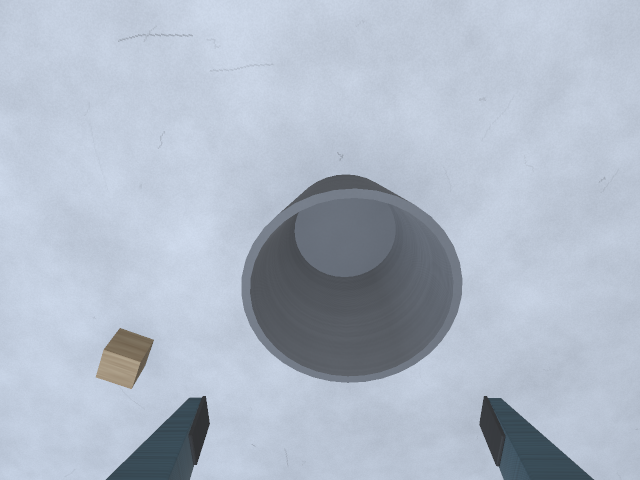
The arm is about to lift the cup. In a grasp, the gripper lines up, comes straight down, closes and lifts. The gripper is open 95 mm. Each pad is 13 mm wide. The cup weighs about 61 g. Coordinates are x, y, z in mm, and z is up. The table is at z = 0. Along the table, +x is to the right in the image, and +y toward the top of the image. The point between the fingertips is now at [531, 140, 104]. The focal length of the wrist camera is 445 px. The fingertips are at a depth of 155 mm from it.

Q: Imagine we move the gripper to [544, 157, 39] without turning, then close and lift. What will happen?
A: A finger hits the cup on the way in.

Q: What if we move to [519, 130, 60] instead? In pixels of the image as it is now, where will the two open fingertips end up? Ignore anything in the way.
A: [208, 353] and [419, 353]

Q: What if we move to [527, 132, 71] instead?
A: [218, 366] and [442, 366]

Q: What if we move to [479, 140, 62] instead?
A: [114, 336] and [329, 336]

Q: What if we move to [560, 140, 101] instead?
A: [292, 403] and [561, 403]

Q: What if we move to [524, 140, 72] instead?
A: [211, 351] and [439, 351]

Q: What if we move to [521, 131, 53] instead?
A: [216, 343] and [421, 343]
